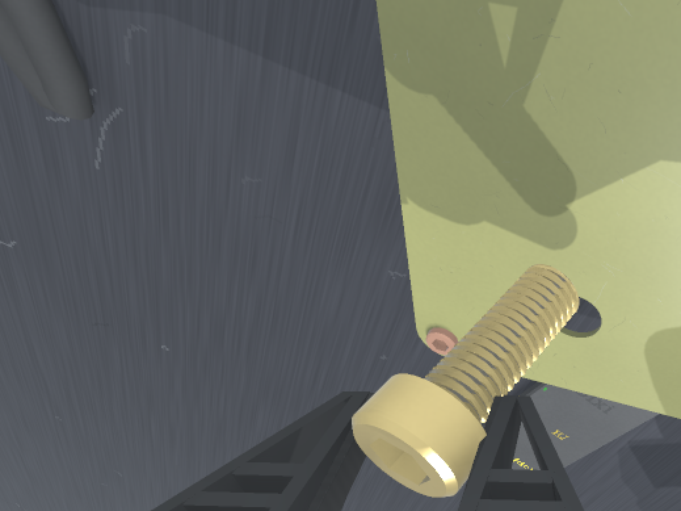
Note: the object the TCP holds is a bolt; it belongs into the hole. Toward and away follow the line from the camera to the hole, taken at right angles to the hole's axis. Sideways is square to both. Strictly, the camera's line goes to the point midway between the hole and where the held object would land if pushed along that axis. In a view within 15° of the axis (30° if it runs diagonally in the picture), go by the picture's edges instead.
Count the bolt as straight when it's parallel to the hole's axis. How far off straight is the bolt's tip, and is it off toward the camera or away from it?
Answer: 7°, toward the camera
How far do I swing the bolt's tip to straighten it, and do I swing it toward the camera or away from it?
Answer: 7°, away from the camera
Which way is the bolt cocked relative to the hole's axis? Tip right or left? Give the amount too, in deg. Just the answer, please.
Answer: right, 15 deg
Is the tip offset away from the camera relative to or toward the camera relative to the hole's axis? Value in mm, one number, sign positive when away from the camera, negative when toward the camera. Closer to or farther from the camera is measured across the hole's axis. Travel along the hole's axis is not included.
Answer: -16
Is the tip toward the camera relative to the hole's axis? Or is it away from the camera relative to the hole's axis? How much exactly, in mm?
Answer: toward, 16 mm
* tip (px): (553, 289)
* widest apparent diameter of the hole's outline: 57 px
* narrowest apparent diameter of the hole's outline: 40 px
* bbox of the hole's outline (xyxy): [547, 295, 601, 337]
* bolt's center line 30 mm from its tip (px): (432, 425)
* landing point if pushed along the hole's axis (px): (572, 242)
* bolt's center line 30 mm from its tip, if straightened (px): (493, 440)
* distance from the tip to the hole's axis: 17 mm
